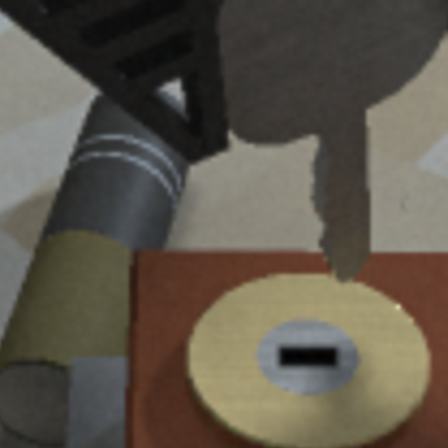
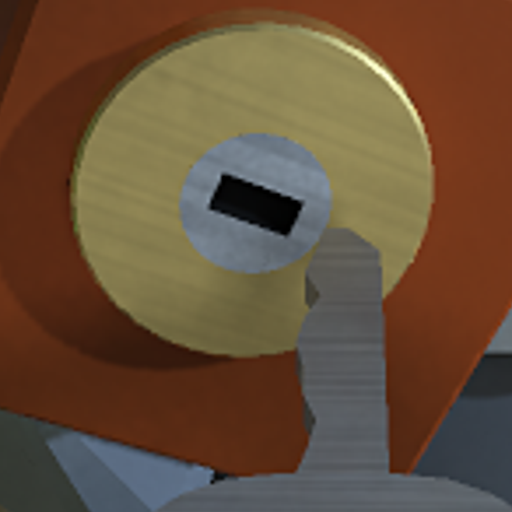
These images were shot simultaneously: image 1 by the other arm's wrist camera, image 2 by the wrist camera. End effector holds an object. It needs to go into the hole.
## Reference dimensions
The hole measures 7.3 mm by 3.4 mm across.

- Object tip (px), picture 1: x=342, y=273
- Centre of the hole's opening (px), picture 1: x=307, y=356
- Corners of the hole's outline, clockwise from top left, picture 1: x=277, y=346, x=337, y=346, x=338, y=367, x=278, y=367
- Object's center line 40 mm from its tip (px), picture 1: x=328, y=24
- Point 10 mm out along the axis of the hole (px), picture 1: x=312, y=297
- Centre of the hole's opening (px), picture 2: x=256, y=205
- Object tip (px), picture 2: x=336, y=243
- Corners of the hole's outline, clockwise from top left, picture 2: x=223, y=172, x=304, y=202, x=287, y=237, x=206, y=208
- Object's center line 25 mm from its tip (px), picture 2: x=336, y=464
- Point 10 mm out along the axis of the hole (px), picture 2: x=271, y=265
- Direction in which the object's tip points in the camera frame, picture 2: [0.00, -0.70, 0.72]
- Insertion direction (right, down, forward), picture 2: [-0.16, -0.62, 0.77]
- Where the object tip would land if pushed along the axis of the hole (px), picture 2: x=315, y=182
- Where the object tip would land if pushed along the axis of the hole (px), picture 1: x=337, y=335

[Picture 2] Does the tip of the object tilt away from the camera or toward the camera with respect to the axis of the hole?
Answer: Toward

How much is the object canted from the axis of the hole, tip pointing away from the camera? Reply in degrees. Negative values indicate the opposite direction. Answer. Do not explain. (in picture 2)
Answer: -3

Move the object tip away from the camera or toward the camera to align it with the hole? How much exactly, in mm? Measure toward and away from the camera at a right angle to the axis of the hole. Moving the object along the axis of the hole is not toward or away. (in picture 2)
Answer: 0 mm

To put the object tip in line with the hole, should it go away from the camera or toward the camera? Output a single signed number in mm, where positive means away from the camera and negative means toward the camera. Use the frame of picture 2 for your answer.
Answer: 0

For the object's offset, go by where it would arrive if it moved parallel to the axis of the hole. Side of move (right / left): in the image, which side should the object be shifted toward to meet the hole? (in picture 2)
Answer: Left

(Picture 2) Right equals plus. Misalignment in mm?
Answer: 5 mm

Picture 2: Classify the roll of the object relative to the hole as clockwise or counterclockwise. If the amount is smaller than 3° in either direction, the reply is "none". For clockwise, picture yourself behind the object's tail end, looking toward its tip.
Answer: Counterclockwise

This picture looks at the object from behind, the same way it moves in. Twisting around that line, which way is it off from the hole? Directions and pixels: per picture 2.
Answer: Counterclockwise.

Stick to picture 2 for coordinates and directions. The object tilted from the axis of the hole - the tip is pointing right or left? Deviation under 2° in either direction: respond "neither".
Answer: Right

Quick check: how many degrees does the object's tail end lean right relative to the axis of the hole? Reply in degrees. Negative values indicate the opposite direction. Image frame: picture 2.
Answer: -10

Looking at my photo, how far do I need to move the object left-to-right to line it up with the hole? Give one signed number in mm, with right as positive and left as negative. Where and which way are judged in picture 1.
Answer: -3 mm

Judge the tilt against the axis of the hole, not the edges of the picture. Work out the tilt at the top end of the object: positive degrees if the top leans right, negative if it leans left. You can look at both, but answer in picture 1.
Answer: -5°
